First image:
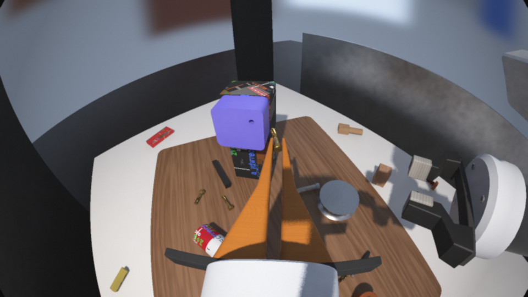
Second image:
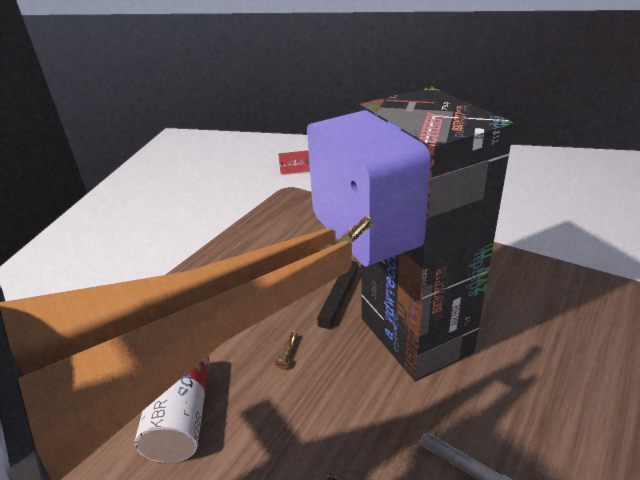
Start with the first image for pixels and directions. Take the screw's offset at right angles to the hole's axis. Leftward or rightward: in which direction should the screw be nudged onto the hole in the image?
Leftward
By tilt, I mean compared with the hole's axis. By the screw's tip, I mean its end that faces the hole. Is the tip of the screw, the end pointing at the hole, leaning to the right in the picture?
No
